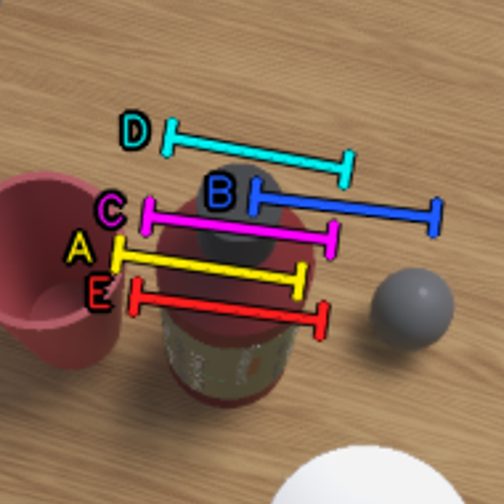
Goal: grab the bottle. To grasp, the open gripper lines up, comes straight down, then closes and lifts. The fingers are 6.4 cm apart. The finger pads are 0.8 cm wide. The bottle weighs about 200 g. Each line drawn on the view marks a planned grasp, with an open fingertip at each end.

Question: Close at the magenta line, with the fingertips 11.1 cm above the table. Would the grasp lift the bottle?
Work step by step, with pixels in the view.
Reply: Open fingertips: (147, 216) and (332, 240)
Way in: clear.
The fingers overlap it by 1.7 cm from their tips.
Width at the pads: 2.7 cm
Once gripped, the pads press on it head-on.
Weight: about 200 g
Center of mass: (231, 302), 0.1 cm horizontally from the middle of where it's gripped
The pads can hold that.
Answer: Yes
